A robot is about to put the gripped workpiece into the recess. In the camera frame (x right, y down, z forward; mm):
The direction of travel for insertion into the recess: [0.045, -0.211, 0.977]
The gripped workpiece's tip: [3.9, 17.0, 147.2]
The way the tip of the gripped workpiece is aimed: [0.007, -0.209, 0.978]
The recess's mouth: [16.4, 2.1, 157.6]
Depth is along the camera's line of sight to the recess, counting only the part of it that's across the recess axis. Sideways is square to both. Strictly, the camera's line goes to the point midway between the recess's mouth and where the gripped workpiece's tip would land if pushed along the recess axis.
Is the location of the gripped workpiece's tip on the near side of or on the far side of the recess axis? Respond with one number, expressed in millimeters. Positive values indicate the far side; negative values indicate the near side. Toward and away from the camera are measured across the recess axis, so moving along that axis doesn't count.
11.3

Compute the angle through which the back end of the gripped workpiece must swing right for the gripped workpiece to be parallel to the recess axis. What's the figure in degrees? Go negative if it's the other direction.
-2.2

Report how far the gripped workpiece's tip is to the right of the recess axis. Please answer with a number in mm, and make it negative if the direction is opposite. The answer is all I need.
-12.9
